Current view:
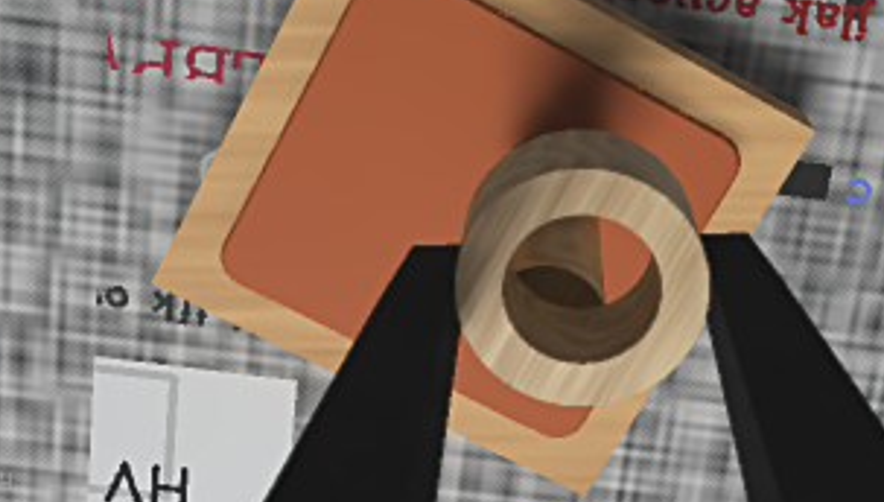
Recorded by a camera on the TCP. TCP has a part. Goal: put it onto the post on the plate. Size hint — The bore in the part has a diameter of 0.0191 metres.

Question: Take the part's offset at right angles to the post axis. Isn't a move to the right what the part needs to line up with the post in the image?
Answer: No
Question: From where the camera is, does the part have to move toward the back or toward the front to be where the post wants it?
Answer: back
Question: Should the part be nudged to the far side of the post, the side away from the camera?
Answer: Yes
